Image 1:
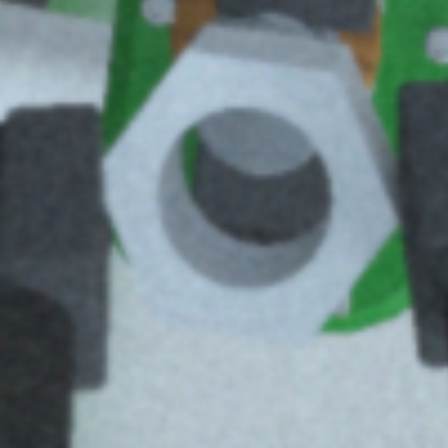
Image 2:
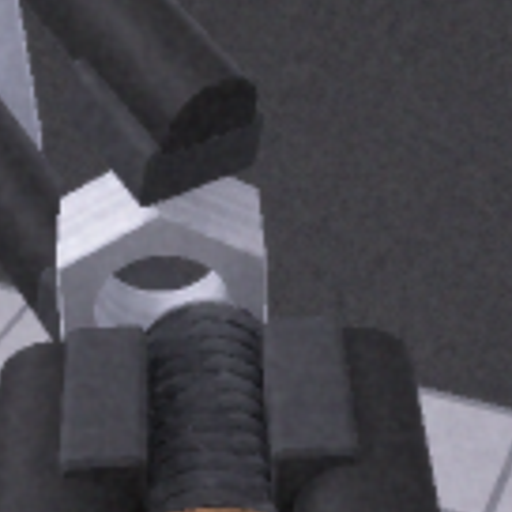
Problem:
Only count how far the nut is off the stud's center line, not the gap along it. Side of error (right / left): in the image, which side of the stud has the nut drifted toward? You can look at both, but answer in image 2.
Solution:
Left

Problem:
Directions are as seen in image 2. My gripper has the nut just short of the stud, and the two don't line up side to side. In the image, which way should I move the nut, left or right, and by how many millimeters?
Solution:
Right, 3.7 mm

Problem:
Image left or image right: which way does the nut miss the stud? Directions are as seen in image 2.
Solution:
Image left

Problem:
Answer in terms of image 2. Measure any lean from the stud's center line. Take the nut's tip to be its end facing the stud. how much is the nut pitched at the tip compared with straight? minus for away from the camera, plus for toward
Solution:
+5°

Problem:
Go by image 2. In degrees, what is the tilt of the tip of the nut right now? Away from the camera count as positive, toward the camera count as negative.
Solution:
-5°

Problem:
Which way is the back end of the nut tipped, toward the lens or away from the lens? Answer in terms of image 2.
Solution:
Away from the lens
